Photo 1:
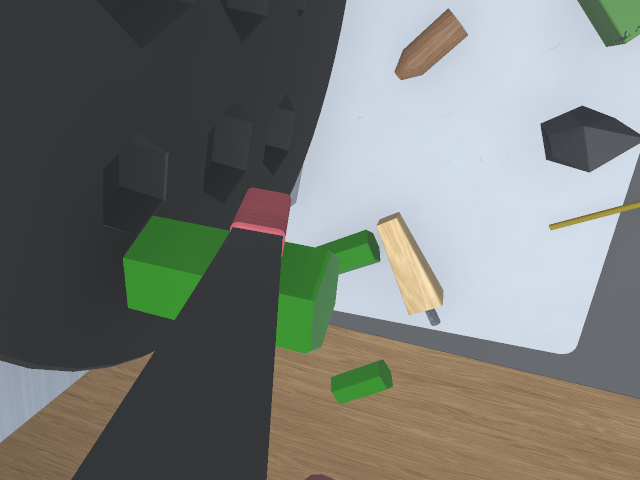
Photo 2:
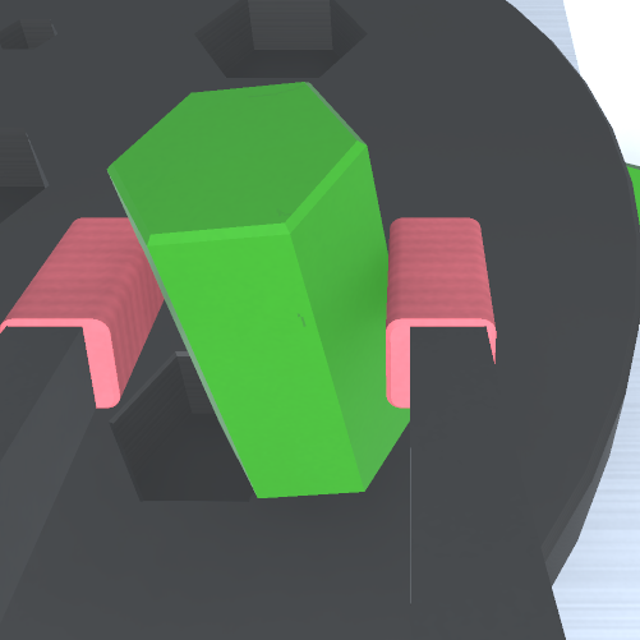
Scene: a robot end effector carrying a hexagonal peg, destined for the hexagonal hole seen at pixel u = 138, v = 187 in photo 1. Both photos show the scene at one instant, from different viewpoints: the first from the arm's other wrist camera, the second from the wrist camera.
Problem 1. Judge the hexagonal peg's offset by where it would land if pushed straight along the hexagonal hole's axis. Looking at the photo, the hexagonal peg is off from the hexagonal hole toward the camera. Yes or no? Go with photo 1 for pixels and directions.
No
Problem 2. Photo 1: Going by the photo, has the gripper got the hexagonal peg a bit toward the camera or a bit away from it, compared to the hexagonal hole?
A bit away from the camera, 3.4 mm.
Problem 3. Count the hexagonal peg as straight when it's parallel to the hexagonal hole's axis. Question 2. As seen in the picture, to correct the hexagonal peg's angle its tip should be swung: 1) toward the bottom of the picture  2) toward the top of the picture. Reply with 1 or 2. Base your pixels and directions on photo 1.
2
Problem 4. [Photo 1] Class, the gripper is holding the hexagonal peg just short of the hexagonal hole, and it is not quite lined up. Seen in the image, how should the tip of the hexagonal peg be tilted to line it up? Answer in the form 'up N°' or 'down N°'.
up 5.8°
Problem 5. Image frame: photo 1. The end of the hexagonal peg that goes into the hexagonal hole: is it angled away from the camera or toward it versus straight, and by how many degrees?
Away from the camera, 3.6°
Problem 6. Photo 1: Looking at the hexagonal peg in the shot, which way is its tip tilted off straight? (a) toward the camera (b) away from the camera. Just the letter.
b
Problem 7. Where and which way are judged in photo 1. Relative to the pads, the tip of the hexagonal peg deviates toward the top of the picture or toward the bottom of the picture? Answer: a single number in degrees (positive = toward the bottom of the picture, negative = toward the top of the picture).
+6.8
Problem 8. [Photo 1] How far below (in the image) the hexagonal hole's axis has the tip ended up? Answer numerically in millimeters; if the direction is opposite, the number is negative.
+18.4
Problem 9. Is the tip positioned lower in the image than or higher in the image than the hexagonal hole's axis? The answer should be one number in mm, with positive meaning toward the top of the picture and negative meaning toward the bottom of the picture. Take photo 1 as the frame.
-18.4
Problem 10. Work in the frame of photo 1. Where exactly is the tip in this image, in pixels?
[153, 263]
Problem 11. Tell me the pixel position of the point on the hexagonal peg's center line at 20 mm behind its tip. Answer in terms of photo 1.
[220, 278]
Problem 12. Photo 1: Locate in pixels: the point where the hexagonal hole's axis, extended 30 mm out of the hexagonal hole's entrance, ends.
[238, 218]
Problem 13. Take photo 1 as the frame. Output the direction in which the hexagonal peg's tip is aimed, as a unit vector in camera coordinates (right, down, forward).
[-0.95, -0.18, 0.24]
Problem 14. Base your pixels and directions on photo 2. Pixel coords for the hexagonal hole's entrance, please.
[209, 421]
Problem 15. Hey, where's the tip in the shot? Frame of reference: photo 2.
[318, 418]
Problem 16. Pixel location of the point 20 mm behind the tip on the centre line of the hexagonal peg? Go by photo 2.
[289, 326]
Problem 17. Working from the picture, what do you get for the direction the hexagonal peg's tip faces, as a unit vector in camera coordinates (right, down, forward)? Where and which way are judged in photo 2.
[0.12, 0.74, 0.66]
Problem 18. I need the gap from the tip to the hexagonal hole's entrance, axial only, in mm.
10.0
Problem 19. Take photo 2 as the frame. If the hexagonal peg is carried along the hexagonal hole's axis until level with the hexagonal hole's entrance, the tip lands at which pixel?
[323, 457]
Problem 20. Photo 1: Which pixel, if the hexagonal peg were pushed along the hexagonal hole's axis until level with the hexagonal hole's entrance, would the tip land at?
[122, 252]
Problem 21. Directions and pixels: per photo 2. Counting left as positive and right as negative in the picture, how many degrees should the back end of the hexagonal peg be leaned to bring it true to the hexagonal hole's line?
-6.6°
